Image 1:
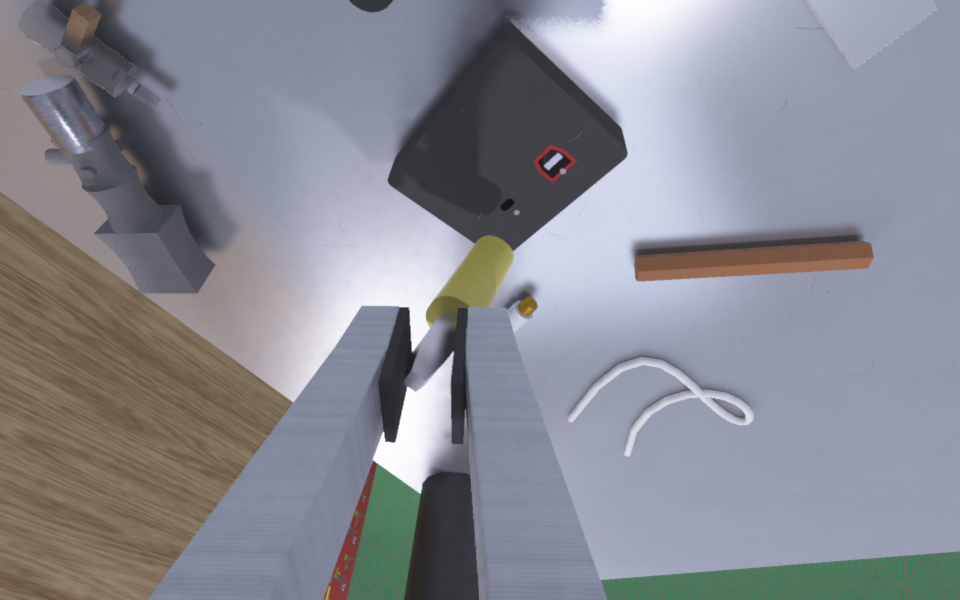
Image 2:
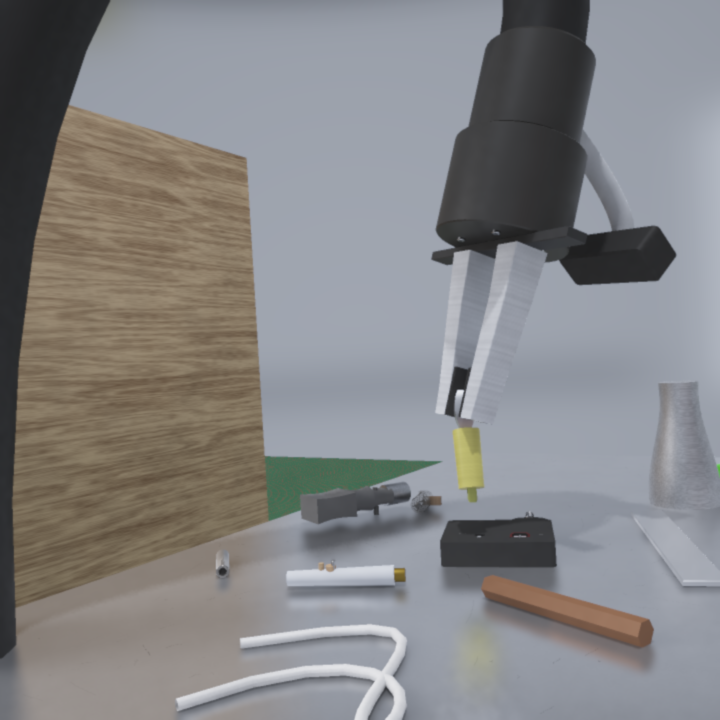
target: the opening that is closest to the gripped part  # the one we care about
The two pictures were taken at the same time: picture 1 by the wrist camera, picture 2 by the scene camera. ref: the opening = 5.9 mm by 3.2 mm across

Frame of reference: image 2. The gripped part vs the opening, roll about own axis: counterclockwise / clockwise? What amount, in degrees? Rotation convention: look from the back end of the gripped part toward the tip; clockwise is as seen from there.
counterclockwise, 11.4 degrees
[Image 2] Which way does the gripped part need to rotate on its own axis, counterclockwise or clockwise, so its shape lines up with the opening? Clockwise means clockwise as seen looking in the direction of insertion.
clockwise
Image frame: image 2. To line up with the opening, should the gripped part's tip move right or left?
right
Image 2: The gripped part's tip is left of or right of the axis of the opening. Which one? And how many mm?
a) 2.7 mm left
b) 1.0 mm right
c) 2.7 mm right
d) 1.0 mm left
a
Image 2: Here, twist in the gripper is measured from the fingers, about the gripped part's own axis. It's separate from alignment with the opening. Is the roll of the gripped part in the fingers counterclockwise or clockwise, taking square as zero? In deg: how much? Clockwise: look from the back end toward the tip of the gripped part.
clockwise, 29.5 degrees
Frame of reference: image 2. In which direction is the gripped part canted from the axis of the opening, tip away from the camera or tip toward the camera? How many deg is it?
toward, 17.4 degrees
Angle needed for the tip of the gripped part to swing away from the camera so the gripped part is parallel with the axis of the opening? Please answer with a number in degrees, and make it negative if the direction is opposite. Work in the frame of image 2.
17.4
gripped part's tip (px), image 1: (499, 243)
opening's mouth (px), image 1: (507, 204)
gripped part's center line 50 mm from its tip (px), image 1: (439, 341)
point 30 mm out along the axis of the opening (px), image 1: (503, 262)
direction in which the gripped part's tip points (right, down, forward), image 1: [0.34, -0.57, 0.75]
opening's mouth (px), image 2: (479, 535)
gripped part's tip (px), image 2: (473, 502)
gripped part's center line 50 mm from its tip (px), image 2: (464, 415)
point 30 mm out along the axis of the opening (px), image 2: (476, 481)
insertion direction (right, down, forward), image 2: [0.06, 1.00, 0.00]
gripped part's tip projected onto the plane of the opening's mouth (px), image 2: (475, 535)
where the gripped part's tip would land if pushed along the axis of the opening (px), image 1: (502, 209)
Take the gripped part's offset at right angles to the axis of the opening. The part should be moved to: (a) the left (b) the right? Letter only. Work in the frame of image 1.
b
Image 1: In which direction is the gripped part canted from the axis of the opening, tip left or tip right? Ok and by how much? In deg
right, 15.5 degrees
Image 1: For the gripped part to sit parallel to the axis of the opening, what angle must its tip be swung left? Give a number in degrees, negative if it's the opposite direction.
15.5
